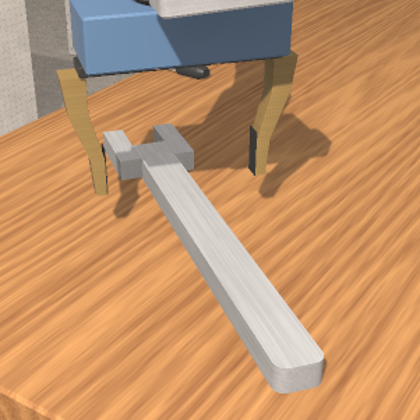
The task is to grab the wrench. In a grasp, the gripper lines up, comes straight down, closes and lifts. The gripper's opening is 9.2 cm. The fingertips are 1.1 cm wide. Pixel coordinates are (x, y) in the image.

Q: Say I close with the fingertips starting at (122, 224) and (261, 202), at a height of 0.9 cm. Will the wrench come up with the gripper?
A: Yes.
